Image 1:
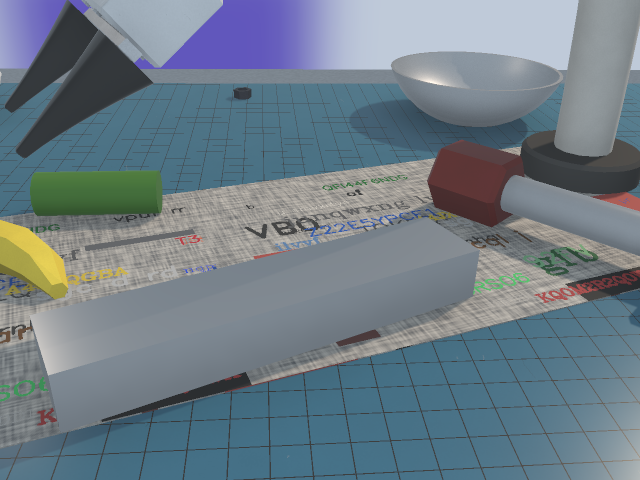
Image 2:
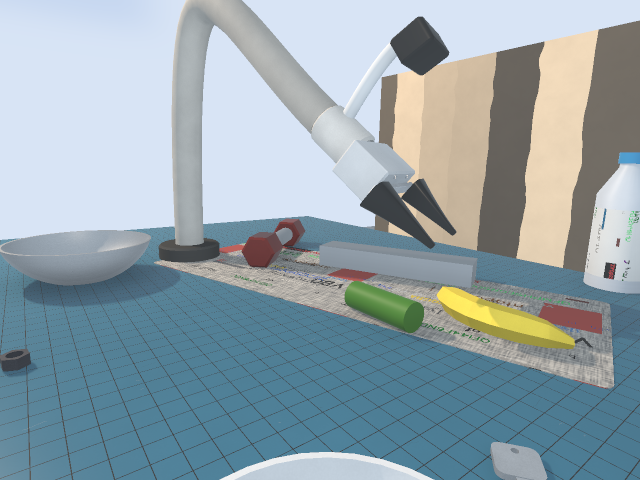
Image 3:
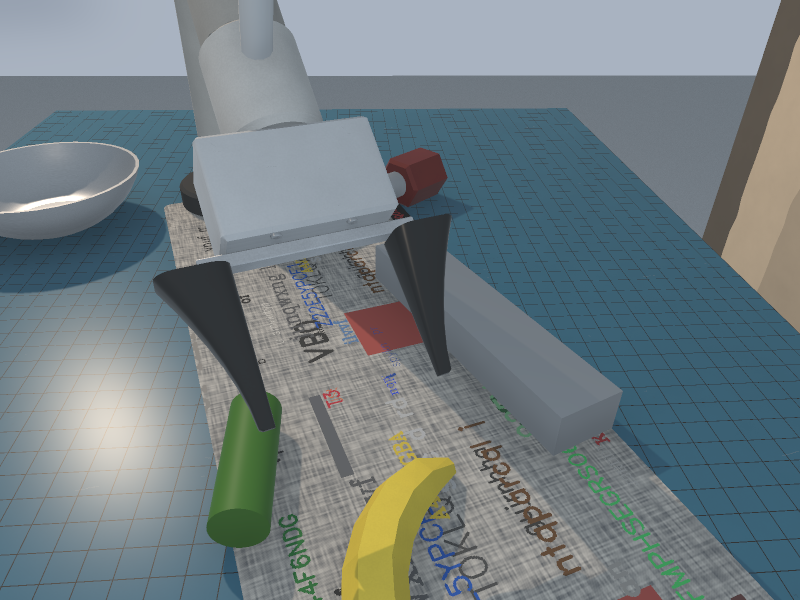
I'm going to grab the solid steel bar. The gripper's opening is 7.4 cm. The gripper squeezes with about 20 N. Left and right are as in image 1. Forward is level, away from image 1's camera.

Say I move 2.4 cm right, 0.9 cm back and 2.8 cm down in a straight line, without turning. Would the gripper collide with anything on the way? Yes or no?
No
